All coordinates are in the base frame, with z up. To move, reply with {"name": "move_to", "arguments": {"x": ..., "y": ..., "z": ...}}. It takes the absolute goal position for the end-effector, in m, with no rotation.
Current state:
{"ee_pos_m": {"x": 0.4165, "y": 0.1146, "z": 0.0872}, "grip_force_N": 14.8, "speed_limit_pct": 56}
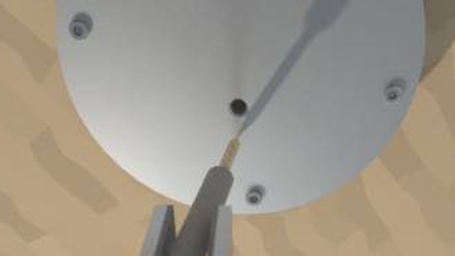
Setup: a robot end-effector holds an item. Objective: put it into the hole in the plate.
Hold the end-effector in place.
{"name": "move_to", "arguments": {"x": 0.4165, "y": 0.1146, "z": 0.0872}}
